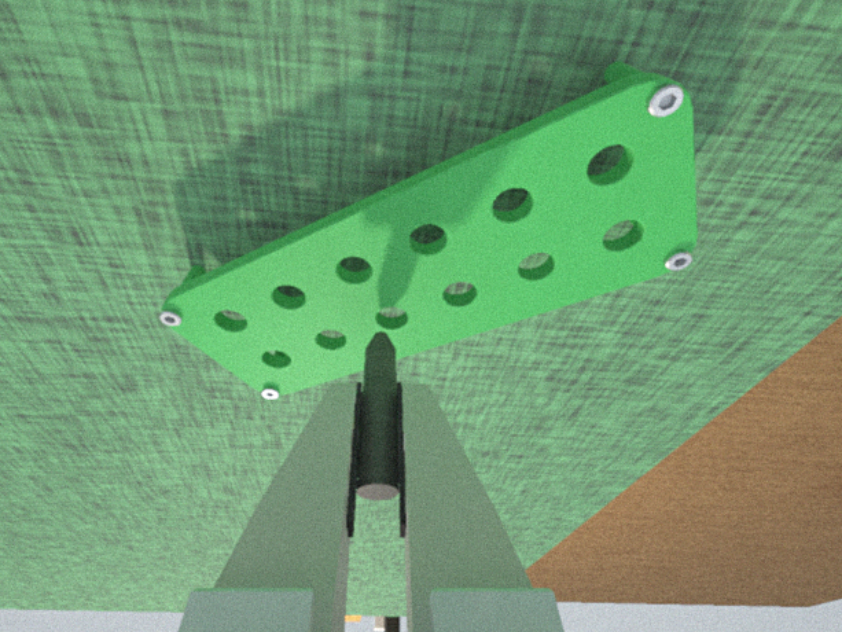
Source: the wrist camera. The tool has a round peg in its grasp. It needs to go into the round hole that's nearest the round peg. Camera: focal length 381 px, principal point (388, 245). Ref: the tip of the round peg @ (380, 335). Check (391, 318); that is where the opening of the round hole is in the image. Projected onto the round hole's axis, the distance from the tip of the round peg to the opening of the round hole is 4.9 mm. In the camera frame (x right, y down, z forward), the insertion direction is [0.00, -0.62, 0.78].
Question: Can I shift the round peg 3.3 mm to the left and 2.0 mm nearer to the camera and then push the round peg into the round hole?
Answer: No. That move goes the wrong way. Shift the round peg 3.3 mm to the right and 2.0 mm nearer to the camera. Then slide it straight in.
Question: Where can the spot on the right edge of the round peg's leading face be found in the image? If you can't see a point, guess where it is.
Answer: (387, 335)
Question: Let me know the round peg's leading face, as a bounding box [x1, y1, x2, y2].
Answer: [374, 331, 387, 340]
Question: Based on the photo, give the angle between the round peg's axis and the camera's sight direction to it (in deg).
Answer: 51 degrees
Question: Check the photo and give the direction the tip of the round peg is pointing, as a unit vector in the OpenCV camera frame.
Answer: [0.00, -0.62, 0.79]
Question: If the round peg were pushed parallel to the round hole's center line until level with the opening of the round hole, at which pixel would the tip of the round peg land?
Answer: (381, 322)
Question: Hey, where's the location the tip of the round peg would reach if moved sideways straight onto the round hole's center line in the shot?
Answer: (392, 331)
